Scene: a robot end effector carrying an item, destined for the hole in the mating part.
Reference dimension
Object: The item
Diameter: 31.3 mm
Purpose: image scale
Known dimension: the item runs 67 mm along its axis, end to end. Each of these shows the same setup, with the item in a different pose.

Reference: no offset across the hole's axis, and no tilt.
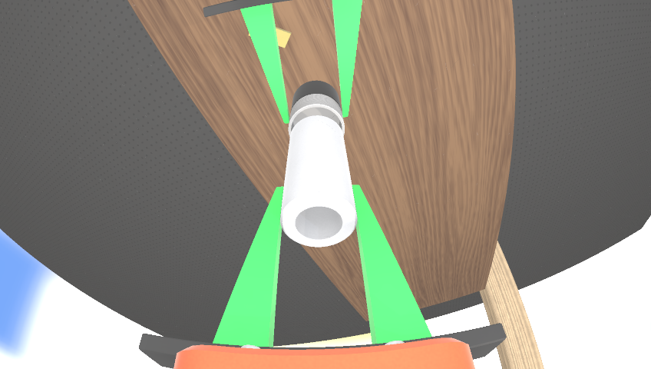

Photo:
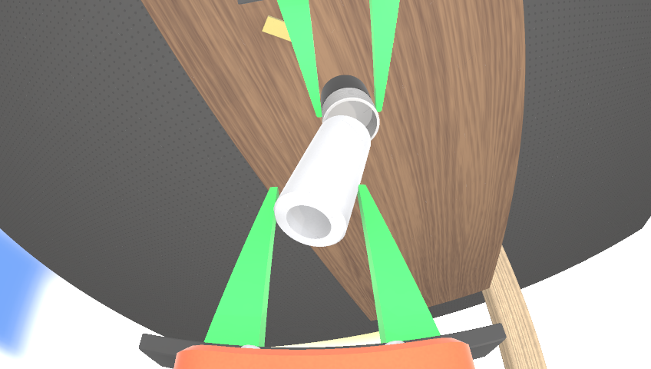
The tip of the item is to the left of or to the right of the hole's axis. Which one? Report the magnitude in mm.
6 mm left

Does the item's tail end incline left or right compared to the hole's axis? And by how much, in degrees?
17.1 deg left

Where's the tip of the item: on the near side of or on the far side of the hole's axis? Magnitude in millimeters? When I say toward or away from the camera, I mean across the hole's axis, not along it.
3 mm to the far side

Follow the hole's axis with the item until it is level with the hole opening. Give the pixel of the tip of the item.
(342, 130)

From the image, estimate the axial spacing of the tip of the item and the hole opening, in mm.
11

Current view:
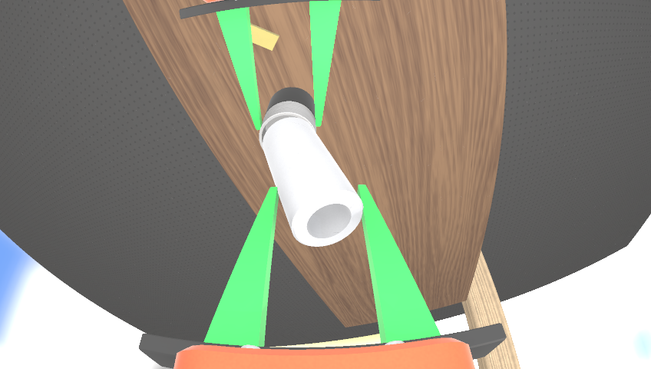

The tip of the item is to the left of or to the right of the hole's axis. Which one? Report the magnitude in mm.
1 mm right

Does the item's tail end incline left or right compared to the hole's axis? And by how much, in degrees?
17.3 deg right

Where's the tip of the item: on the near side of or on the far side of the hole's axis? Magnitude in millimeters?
2 mm to the near side

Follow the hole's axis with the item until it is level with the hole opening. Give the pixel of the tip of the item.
(290, 135)

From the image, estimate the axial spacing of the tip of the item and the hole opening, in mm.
7

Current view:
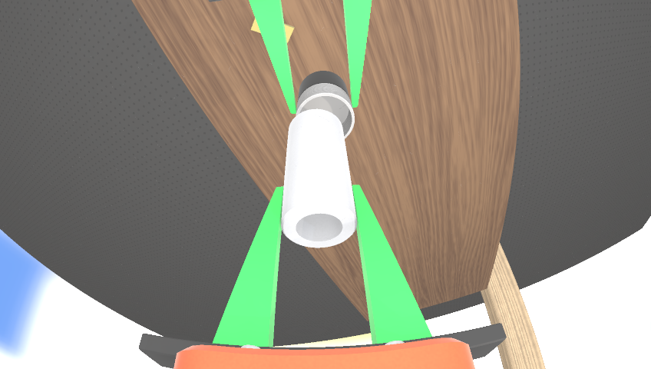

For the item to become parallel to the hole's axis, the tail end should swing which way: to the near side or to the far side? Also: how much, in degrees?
6.6 deg to the near side

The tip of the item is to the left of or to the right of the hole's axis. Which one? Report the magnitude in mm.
6 mm left

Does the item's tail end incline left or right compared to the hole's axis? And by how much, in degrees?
0.3 deg right

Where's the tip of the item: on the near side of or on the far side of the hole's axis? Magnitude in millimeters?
4 mm to the far side

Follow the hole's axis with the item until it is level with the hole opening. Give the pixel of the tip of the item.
(315, 126)

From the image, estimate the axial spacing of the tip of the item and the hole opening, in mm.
7

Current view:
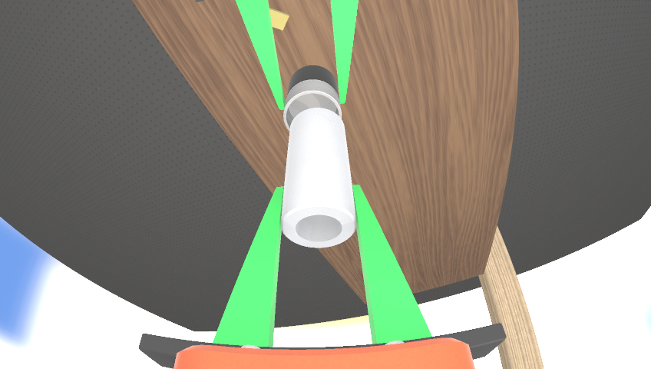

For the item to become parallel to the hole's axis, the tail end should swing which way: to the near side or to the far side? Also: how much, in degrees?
4.3 deg to the near side

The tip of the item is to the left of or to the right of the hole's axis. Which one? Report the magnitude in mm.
3 mm right

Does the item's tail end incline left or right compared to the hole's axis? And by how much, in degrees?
0.2 deg left

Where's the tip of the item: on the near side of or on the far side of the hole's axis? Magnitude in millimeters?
3 mm to the far side

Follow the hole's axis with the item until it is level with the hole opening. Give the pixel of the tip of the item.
(317, 121)

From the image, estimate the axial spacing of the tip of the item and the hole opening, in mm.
11

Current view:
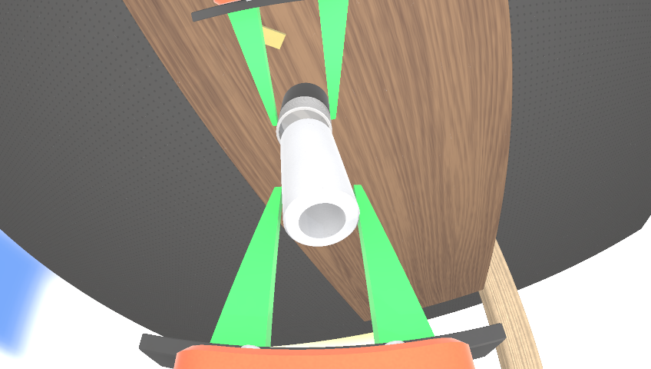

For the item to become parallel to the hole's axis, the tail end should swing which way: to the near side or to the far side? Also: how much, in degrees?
3.1 deg to the far side

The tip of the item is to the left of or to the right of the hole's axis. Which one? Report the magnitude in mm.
2 mm right

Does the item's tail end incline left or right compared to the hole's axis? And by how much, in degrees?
5.9 deg right

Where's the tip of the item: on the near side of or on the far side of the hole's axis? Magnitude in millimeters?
0 mm

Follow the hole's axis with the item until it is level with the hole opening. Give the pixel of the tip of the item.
(307, 133)

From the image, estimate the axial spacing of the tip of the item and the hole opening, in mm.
12

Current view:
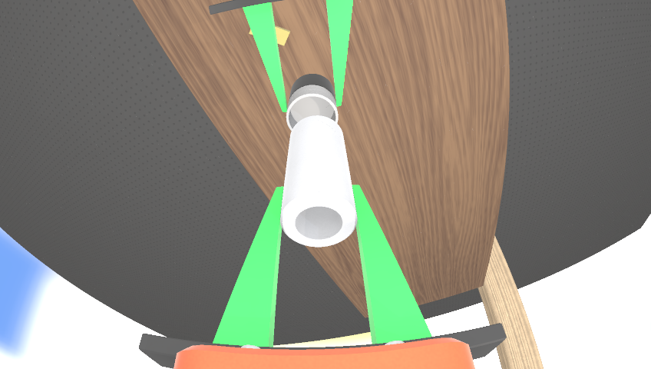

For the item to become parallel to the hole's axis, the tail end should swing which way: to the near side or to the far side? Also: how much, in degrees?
0.0 deg

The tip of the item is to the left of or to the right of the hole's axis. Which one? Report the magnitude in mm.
3 mm right

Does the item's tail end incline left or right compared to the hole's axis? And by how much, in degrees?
0.0 deg

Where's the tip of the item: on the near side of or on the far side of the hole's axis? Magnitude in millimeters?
0 mm

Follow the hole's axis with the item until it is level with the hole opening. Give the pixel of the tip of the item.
(316, 117)

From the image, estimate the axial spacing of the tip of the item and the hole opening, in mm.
30

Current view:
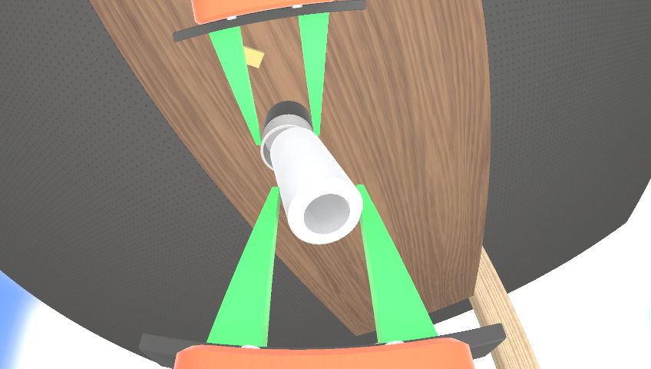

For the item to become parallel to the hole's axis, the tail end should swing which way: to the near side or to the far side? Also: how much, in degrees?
6.7 deg to the far side

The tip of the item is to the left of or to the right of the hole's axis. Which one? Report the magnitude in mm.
5 mm right

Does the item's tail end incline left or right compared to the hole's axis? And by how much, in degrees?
8.7 deg right

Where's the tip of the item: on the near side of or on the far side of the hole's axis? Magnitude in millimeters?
3 mm to the near side

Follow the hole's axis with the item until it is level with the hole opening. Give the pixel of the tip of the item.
(296, 146)

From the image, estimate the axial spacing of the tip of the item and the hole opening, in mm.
7
